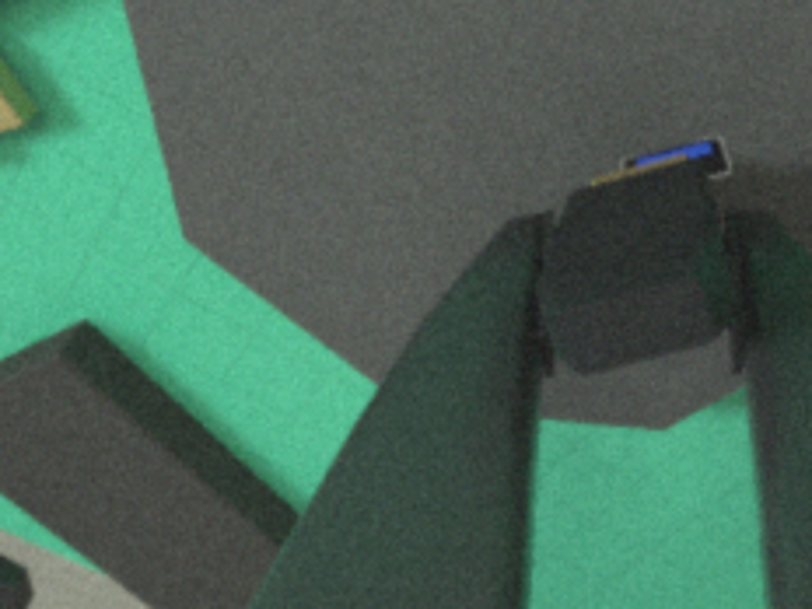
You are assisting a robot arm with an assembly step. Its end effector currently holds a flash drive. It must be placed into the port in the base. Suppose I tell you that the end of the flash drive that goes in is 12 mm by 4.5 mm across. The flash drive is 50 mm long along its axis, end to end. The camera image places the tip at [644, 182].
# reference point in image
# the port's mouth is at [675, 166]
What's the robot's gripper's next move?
Tilt the flash drive's tail end 20° away from the camera, pivoting on its tip. Roll it 2° counterclockwise, as seen from its tail end. Shift the flash drive 3.7 mm right. Then slide it straight in.

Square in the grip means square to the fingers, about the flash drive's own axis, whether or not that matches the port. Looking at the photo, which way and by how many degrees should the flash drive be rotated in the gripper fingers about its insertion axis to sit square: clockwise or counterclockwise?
clockwise, 15°

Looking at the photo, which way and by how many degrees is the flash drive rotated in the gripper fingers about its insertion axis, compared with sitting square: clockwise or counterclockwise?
counterclockwise, 15°

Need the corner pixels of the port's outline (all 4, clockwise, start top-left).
[621, 161], [718, 136], [730, 170], [635, 194]

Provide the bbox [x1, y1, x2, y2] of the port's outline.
[621, 136, 730, 194]

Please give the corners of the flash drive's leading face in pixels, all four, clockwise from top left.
[592, 178], [686, 152], [696, 187], [602, 212]

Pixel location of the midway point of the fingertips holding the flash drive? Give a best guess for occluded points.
[640, 231]

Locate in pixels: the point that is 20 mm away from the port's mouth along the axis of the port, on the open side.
[668, 260]

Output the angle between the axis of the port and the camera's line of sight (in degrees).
32°

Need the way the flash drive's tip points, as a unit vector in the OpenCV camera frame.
[0.03, -0.31, 0.95]

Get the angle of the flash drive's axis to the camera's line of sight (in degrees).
13°

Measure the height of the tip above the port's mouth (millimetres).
4.4 mm

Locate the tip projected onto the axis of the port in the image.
[674, 184]

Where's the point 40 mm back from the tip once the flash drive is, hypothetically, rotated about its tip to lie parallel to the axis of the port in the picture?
[616, 415]

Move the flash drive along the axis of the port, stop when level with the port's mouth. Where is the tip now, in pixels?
[646, 163]

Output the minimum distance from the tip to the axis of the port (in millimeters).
3.7 mm
